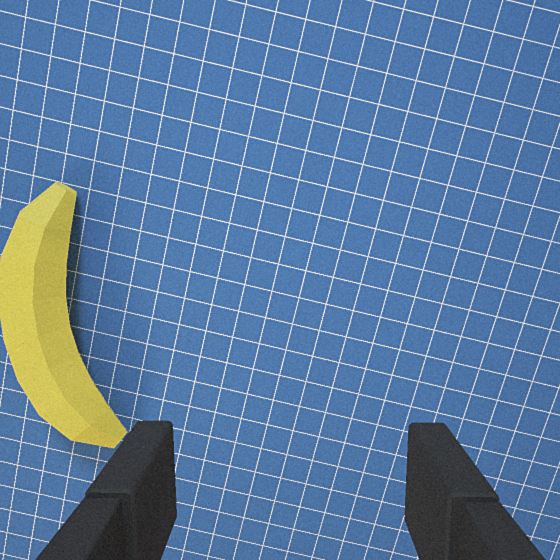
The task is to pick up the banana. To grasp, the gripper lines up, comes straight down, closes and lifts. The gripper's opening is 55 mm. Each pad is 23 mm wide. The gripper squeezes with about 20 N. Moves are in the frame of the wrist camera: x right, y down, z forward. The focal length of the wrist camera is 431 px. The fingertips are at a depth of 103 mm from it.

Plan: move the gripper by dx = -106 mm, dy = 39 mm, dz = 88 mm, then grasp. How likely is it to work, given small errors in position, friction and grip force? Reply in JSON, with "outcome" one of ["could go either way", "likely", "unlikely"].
{"outcome": "unlikely"}
